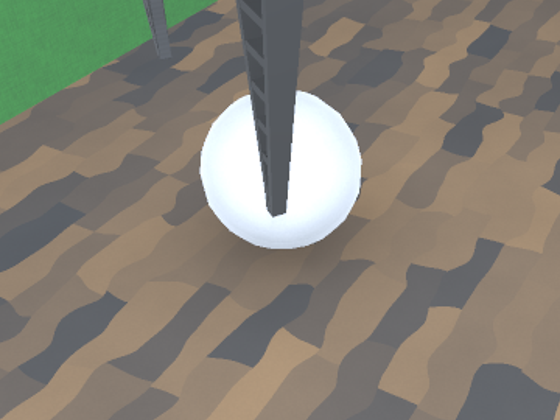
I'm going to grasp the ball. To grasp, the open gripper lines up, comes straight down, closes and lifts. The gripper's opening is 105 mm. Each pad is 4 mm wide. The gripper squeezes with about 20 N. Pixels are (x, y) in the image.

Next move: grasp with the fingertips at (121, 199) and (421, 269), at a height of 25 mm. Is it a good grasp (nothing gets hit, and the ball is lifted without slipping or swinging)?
No
